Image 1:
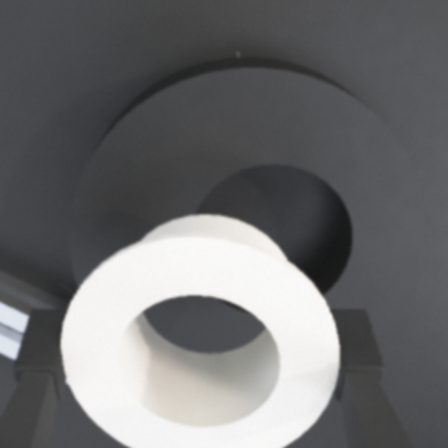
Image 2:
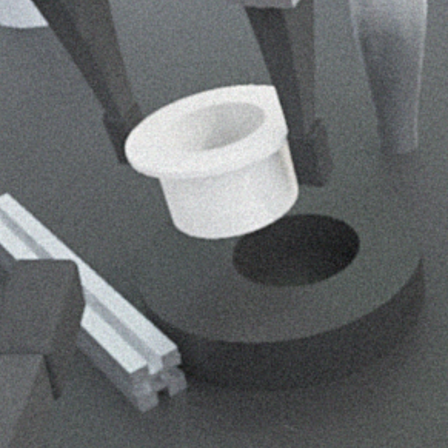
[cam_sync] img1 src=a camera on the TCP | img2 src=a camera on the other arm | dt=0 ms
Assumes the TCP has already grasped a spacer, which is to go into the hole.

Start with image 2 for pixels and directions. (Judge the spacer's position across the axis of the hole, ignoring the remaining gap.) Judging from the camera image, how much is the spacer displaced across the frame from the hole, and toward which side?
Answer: 15.8 mm toward the left
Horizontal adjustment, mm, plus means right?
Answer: 15.8 mm
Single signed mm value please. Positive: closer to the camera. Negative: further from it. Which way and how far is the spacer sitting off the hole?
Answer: -3.9
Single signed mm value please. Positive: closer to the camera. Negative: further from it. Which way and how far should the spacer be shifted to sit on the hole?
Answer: 3.9
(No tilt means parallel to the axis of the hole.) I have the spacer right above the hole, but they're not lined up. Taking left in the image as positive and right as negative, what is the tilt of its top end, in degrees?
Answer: 4.3°
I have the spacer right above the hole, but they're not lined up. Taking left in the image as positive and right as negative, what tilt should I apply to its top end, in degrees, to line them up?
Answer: -4.3°
